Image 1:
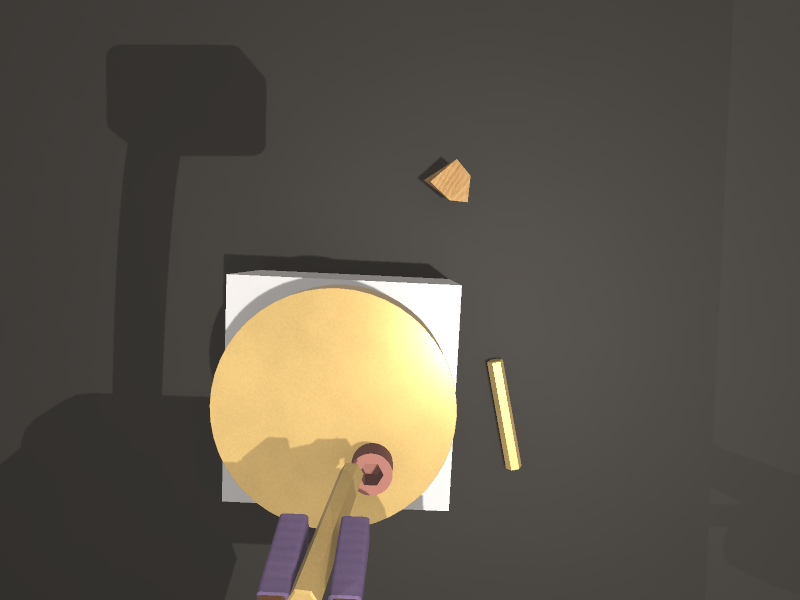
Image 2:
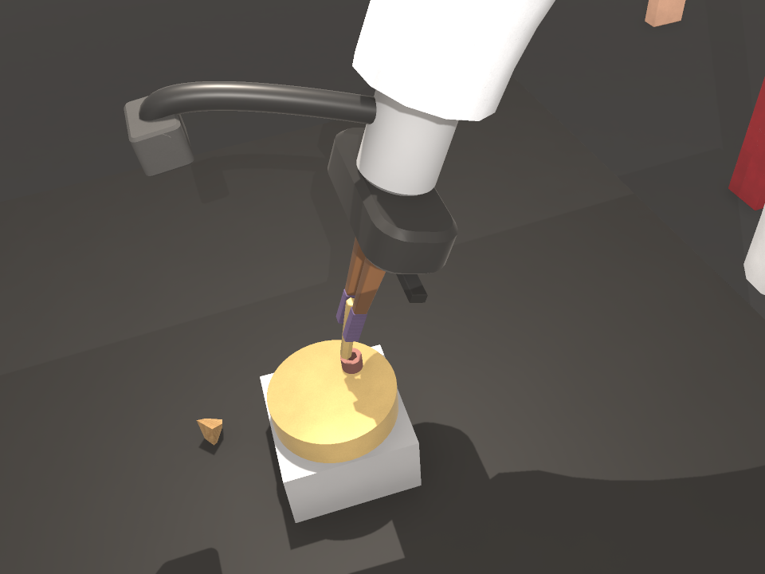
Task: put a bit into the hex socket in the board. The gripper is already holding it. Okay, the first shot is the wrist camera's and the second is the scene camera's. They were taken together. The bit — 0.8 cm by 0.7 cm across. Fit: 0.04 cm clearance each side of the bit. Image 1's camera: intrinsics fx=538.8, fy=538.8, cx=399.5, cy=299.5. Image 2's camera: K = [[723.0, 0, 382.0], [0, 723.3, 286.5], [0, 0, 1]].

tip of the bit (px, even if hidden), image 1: [352, 472]
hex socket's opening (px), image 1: [370, 474]
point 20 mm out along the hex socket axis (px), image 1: [367, 500]
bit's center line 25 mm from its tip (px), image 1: [334, 518]
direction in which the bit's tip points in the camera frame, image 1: [0.11, -0.23, 0.97]
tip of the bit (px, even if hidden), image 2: [345, 355]
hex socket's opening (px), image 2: [350, 356]
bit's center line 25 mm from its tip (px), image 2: [348, 332]
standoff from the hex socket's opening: 9.2 mm
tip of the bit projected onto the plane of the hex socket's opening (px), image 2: [346, 363]
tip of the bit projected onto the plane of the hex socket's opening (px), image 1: [354, 461]
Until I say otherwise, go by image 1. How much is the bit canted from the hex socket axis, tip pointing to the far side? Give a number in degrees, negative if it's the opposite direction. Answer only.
-9.4
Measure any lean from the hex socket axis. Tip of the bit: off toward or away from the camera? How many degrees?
Toward, 9.4°
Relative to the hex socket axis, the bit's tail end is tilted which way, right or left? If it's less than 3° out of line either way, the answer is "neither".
left
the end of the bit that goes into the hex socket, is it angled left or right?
right
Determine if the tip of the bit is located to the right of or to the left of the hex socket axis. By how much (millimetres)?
6.5 mm left
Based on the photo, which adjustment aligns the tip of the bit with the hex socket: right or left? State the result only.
right
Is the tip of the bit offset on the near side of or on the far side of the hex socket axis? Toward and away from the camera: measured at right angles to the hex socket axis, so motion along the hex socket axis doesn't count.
near side
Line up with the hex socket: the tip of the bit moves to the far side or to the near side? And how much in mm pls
3.8 mm to the far side
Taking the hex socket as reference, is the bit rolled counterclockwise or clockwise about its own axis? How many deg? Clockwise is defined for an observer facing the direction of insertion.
0.8° counterclockwise
